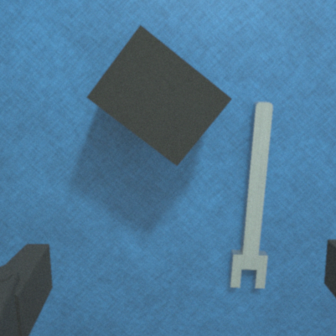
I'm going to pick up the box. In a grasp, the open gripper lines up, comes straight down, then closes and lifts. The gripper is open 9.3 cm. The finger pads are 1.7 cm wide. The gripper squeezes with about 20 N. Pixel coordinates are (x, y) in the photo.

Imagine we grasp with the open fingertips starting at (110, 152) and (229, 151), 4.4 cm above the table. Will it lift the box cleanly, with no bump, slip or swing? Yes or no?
No
